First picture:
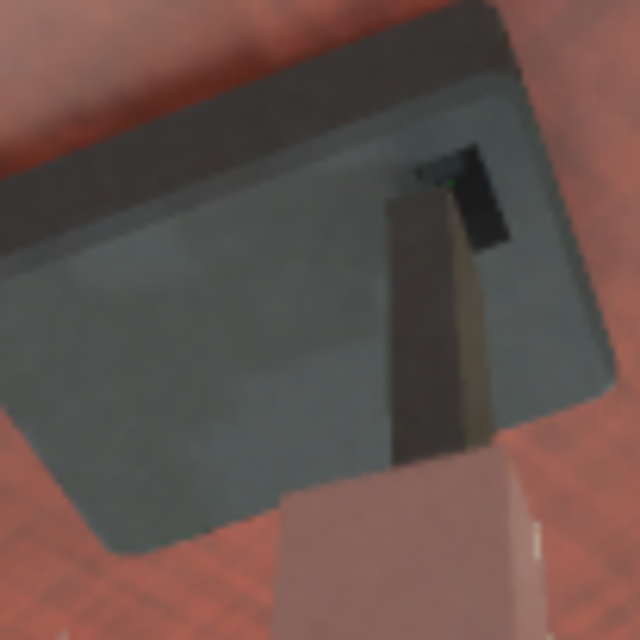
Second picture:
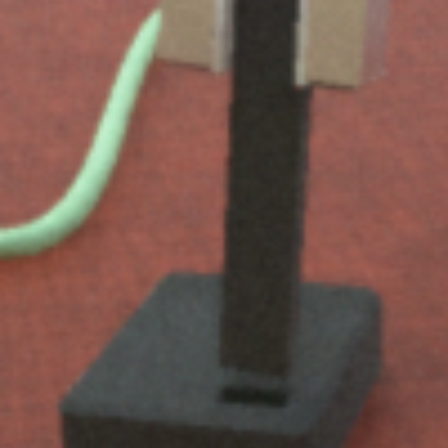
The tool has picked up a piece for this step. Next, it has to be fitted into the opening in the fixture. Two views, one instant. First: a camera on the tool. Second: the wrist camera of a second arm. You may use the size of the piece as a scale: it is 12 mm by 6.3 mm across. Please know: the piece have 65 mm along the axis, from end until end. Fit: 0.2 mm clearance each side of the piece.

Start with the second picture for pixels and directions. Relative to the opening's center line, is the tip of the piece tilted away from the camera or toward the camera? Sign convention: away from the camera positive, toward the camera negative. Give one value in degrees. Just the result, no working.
-5
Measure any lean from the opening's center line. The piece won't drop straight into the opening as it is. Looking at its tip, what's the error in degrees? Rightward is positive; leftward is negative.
-4°
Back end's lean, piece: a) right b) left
a
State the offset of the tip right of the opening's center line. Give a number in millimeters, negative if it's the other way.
0.9
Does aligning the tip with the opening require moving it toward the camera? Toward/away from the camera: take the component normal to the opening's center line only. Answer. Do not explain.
Yes
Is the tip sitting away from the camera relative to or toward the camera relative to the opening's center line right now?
Away
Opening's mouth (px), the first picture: (463, 204)
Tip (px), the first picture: (435, 239)
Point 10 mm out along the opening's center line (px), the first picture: (479, 263)
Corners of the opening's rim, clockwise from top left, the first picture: (413, 167), (476, 143), (512, 240), (451, 262)
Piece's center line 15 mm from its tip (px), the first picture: (439, 331)
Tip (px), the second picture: (257, 368)
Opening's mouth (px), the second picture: (253, 396)
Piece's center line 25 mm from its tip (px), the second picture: (264, 226)
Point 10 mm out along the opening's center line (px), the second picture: (251, 343)
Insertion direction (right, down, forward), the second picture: [-0.03, 0.87, 0.49]
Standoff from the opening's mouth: 3.8 mm
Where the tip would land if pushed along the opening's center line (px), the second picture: (258, 387)
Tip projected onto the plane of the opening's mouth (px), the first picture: (430, 218)
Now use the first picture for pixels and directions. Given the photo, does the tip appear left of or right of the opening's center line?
Left
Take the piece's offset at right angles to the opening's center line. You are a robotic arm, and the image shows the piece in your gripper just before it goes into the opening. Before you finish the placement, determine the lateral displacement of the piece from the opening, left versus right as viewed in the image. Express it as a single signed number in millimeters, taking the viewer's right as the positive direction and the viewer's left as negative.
-3.6 mm
